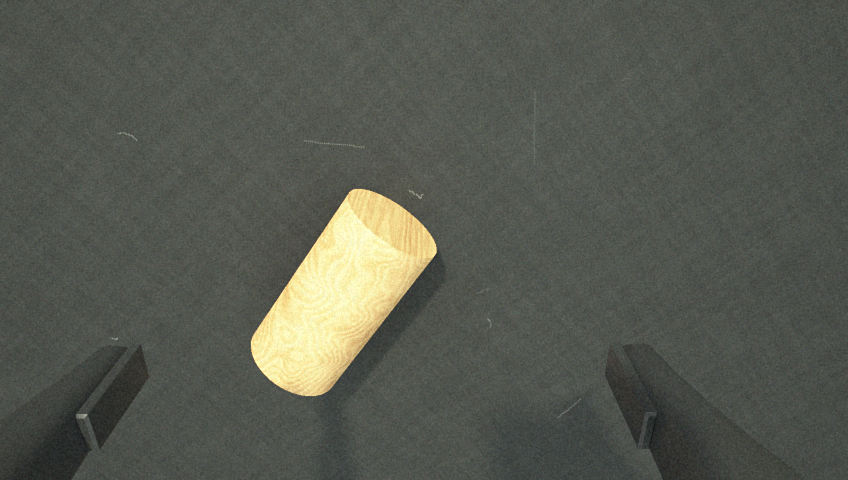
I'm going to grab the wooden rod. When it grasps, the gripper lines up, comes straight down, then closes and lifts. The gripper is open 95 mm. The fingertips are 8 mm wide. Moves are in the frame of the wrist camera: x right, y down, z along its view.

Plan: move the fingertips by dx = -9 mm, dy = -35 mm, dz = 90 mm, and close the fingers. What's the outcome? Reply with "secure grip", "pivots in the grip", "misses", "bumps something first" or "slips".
slips

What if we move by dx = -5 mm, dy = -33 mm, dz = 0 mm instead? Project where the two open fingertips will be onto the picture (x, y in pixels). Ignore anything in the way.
(119, 201) and (580, 199)

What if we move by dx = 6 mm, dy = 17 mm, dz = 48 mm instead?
(248, 384) and (574, 383)

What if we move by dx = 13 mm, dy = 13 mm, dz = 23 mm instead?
(246, 392) and (630, 390)

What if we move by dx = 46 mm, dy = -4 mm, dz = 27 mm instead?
(381, 321) and (754, 320)

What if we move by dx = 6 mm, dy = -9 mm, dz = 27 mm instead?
(224, 301) and (596, 300)

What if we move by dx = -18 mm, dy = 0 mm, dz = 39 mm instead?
(151, 329) and (495, 328)
